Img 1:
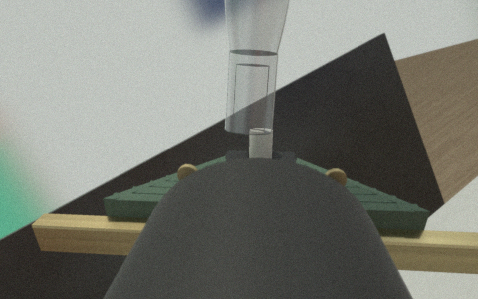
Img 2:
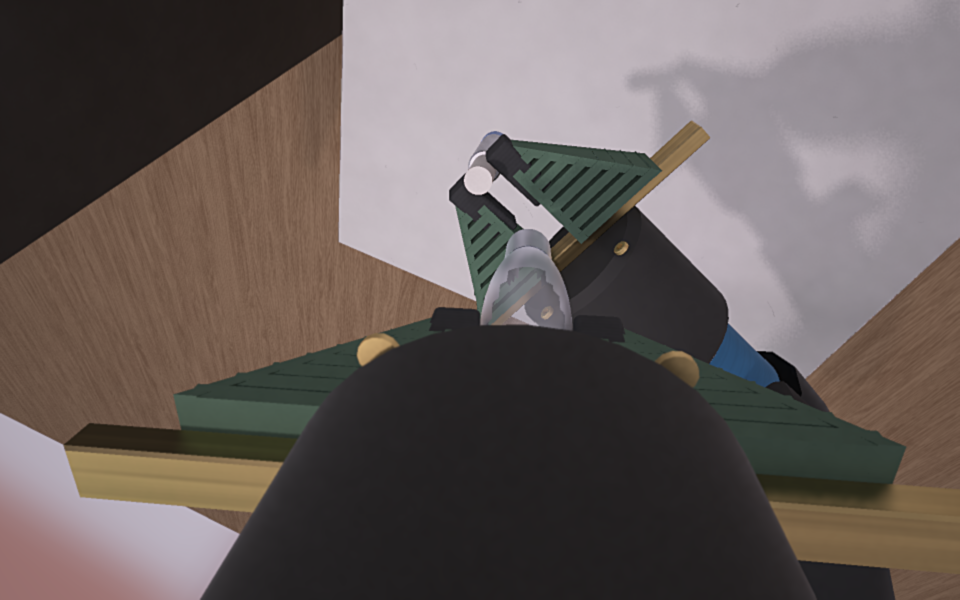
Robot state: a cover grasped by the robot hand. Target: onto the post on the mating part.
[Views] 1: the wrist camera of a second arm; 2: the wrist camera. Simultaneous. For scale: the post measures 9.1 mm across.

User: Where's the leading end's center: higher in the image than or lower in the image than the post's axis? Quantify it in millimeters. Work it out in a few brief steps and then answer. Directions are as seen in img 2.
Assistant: Leading end at (528, 250), post at (478, 180)
Gap along the axis ≈ 4.3 mm
Pushed straight on, it lands at (528, 246)
Its miss has a component of 64.2 px toward the bottom of the picture
Scale that way ≈ 2.97 px/mm
Offset = 64.2 / 2.97 = 21.6 mm
=> lower, 21.6 mm

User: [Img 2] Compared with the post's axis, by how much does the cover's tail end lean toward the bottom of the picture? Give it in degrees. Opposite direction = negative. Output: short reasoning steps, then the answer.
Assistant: Leading end at (528, 250)
50 mm back along its center line: (526, 300)
If it were straight, that would be at (524, 312)
The difference has a component of 11.2 px toward the top of the picture
At about 3.71 px/mm, that's 11.2 / 3.71 = 3.0 mm
Its tail end leans asin(3.0 / 50) = 3° that way, so its leading end points toward the bottom of the picture
=> -3
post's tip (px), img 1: (261, 129)
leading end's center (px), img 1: (248, 131)
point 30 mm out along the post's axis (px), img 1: (263, 50)
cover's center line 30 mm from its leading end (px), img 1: (255, 26)
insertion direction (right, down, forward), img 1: [-0.01, 0.97, 0.22]
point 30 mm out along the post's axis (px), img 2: (467, 202)
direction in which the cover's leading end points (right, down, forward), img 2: [0.08, -0.32, 0.94]
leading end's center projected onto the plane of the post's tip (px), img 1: (248, 144)

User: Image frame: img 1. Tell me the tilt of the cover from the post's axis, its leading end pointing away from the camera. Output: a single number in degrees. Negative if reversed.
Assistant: -2
